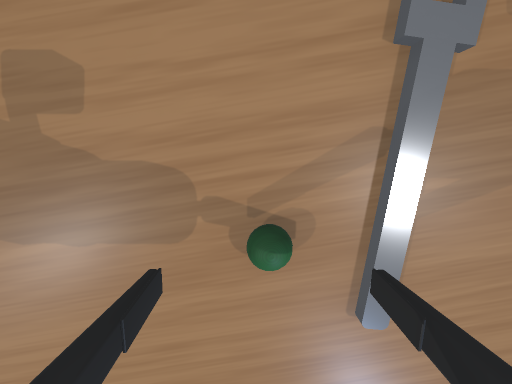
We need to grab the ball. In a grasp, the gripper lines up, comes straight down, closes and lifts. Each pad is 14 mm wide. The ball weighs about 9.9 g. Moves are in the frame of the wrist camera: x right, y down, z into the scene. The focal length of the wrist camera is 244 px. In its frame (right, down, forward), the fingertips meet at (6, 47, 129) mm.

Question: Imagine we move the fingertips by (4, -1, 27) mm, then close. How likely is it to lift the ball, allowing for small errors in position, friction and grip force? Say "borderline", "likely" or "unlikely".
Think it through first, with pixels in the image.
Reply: Open fingertips: (185, 263) and (357, 264)
Their height above the table: 29 mm
Way in: clear.
The fingers overlap it by 3 mm from their tips.
They meet a corner or a slope.
That's too steep for friction to hold.
Answer: unlikely
